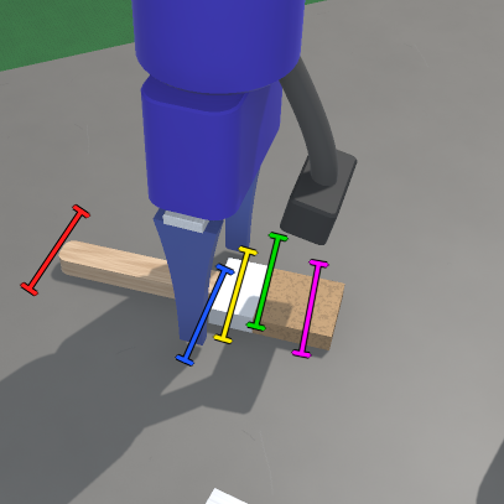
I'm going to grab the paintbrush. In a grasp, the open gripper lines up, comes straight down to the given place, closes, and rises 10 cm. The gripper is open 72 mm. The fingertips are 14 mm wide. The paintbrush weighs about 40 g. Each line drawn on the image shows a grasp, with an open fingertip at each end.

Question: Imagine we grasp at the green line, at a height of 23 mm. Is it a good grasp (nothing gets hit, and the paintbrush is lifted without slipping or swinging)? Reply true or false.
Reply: false
